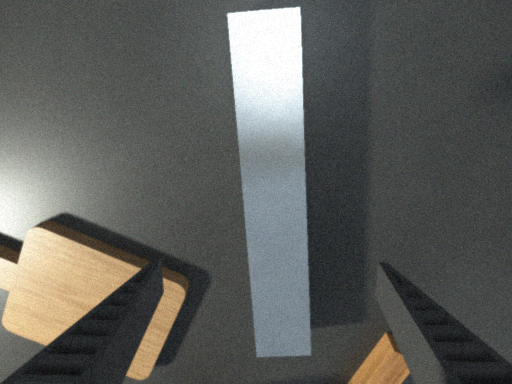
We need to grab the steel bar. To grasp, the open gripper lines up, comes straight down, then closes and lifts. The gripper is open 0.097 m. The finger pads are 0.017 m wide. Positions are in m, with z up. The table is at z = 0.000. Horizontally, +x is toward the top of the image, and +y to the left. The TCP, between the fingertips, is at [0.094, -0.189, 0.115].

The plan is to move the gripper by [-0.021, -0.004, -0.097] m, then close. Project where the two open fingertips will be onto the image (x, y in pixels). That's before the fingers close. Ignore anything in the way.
[207, 232] and [342, 234]

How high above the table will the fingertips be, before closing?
0.018 m

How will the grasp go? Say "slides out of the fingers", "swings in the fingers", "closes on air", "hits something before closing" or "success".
swings in the fingers
